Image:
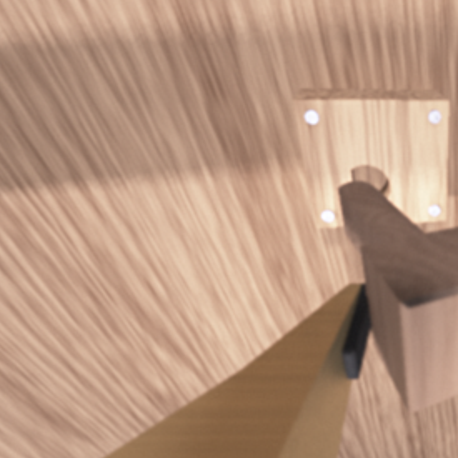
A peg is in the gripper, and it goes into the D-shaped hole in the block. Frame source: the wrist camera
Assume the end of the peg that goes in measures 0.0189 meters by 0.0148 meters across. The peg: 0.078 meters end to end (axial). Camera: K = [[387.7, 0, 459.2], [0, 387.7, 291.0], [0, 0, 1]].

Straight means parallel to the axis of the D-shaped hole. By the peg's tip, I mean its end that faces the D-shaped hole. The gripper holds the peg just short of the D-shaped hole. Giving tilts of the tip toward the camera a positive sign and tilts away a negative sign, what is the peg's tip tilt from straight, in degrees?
-3°
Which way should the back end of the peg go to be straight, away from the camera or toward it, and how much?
Away from the camera, 3 degrees.
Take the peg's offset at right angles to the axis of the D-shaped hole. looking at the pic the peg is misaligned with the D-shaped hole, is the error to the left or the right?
to the left
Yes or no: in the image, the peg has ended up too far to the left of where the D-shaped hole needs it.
Yes
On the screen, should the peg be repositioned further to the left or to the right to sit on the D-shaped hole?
It should be repositioned further to the right.
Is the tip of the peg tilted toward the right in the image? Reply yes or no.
no
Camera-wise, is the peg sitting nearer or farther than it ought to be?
nearer
